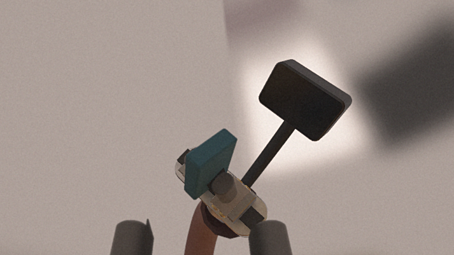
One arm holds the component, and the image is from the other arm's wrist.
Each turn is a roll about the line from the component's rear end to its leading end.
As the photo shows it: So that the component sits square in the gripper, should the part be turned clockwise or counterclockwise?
counterclockwise
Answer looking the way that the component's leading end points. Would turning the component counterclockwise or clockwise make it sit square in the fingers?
clockwise
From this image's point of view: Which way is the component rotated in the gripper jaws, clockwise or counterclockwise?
clockwise
